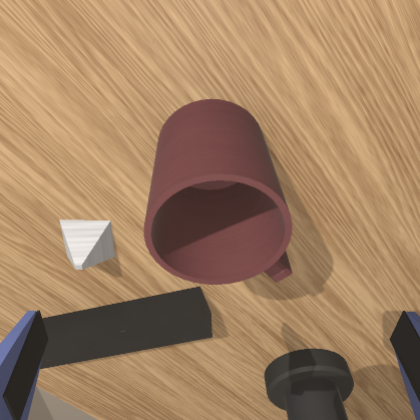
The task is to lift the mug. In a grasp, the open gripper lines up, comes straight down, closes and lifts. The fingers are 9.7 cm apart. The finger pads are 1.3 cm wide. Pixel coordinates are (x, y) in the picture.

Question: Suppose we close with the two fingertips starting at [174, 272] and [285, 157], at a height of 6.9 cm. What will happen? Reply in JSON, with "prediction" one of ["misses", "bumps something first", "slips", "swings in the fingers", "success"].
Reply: {"prediction": "success"}
